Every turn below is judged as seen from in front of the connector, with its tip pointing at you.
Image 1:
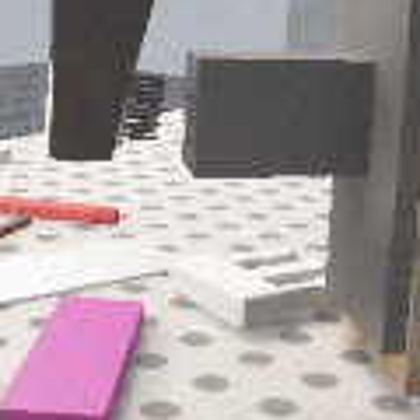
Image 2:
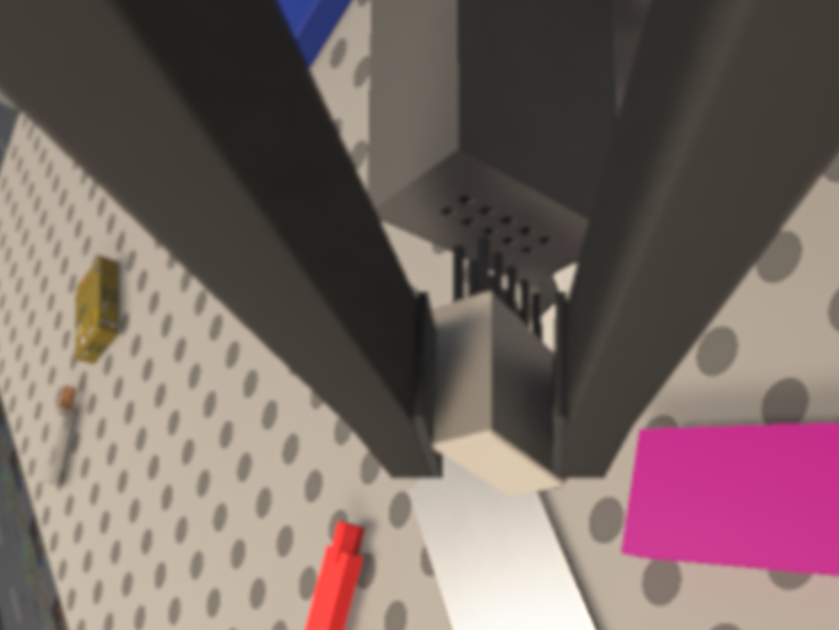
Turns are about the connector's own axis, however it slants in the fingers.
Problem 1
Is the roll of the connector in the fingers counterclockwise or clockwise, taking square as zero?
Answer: clockwise
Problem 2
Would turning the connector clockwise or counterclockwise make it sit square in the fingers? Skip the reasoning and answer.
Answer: counterclockwise
